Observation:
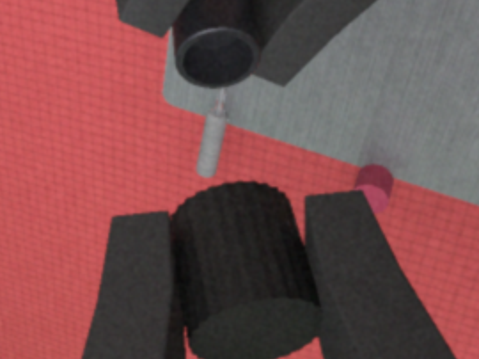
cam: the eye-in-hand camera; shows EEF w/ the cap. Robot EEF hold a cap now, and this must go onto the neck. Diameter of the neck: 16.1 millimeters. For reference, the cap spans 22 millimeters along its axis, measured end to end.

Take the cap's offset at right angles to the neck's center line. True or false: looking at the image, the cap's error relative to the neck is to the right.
False

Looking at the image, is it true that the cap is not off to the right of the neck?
Yes

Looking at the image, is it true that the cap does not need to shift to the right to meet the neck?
No

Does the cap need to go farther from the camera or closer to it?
Closer to the camera, by 14.5 mm.

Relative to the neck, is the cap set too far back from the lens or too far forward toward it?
Too far back from the lens, 14.5 mm.

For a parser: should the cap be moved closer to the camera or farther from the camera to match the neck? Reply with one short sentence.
It should be moved closer to the camera.

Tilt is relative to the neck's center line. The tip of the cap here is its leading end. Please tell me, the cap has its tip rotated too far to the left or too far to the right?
Too far to the left.

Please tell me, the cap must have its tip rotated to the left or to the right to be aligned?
To the right.

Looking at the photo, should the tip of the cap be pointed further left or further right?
It should be pointed further right.
